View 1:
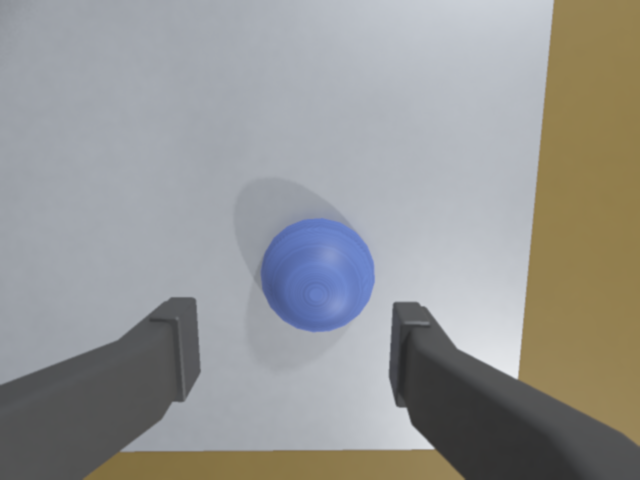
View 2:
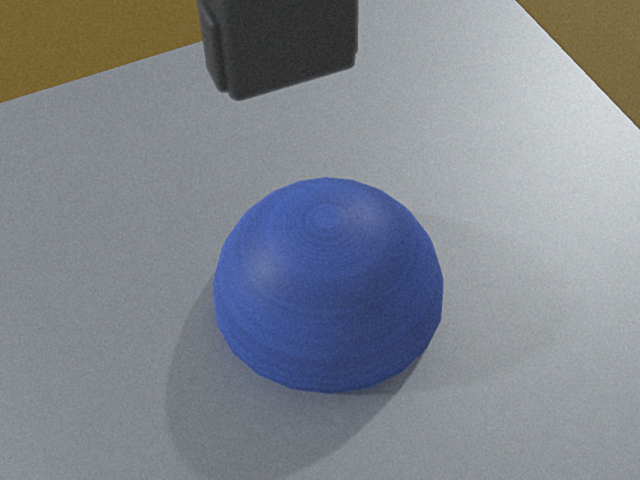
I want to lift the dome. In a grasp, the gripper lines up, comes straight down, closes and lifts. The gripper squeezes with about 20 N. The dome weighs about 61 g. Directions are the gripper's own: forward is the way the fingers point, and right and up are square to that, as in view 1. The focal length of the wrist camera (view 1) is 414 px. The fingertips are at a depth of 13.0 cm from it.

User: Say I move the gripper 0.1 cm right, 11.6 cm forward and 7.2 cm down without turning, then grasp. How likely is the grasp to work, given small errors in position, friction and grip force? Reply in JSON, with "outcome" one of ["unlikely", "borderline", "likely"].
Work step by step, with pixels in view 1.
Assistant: Open fingertips: [263, 354] and [358, 357]
Their height above the table: 1.8 cm
Way in: clear.
Between the pads: nothing. They close 0.5 cm to the side of it.
Answer: {"outcome": "unlikely"}

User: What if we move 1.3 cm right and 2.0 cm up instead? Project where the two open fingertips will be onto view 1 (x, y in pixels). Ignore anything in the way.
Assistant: [237, 278] and [436, 282]

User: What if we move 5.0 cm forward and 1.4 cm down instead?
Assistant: [235, 313] and [372, 316]

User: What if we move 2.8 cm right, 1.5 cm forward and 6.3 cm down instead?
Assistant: [292, 468] and [448, 472]
